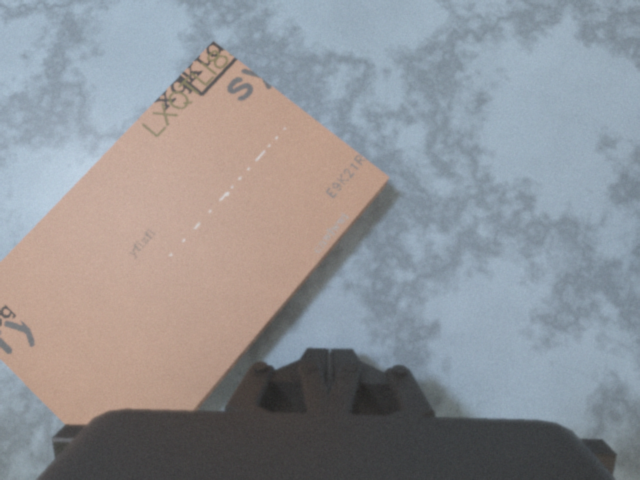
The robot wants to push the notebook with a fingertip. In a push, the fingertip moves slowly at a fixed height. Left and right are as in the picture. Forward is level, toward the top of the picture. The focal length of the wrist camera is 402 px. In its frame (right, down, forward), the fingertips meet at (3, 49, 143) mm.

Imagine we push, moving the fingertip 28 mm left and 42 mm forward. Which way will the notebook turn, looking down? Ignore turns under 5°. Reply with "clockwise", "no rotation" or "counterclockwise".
counterclockwise
